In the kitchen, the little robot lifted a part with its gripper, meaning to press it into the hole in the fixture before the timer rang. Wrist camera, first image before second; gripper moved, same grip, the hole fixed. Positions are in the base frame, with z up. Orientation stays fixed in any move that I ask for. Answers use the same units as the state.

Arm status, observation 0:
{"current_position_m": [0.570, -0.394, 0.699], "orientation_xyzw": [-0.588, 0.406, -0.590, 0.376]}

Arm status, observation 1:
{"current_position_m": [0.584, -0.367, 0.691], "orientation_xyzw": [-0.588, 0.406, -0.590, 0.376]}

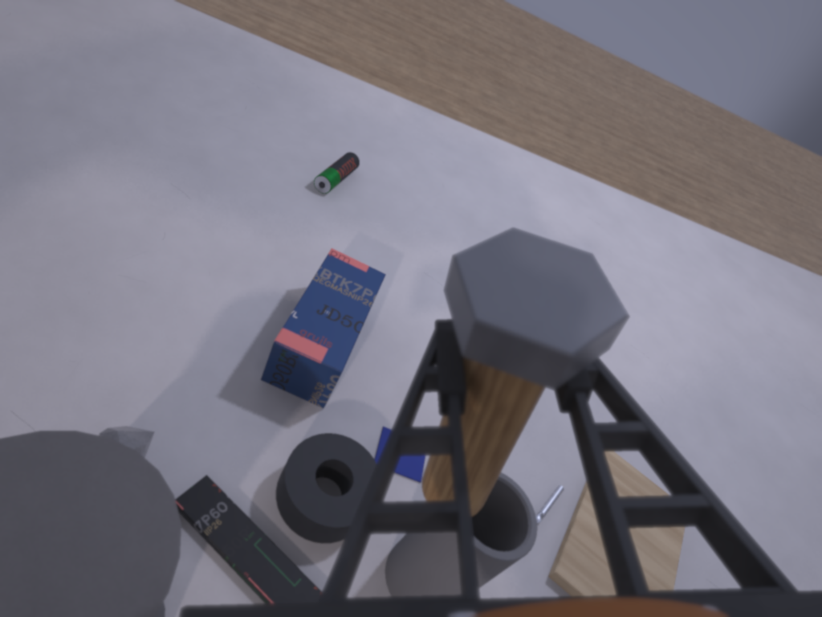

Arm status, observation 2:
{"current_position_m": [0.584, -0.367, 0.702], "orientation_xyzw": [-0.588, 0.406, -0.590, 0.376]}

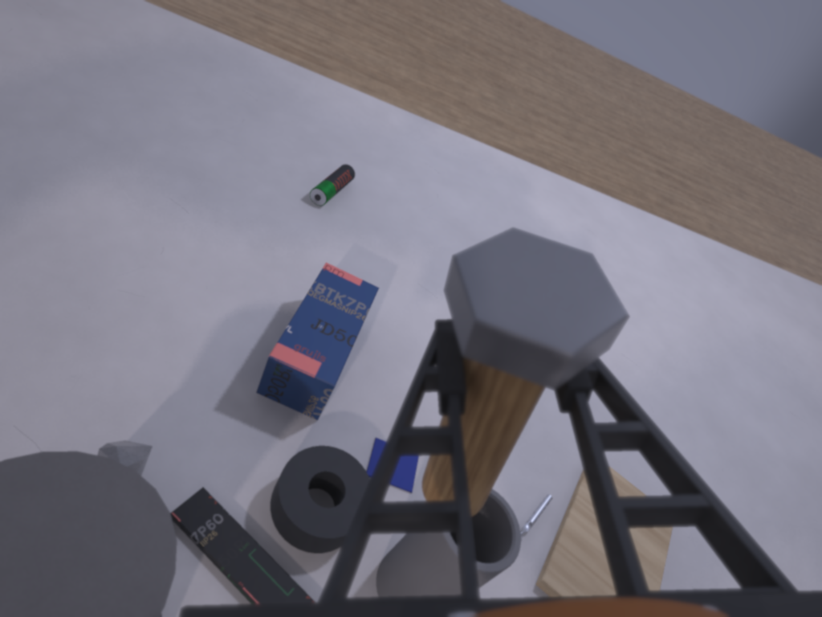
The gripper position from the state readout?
[0.584, -0.367, 0.702]
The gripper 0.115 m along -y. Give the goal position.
[0.584, -0.482, 0.702]
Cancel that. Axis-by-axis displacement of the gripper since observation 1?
[0.000, 0.000, 0.011]
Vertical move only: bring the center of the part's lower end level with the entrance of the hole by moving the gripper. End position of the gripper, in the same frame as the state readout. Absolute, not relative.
[0.584, -0.367, 0.681]
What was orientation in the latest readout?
[-0.588, 0.406, -0.590, 0.376]
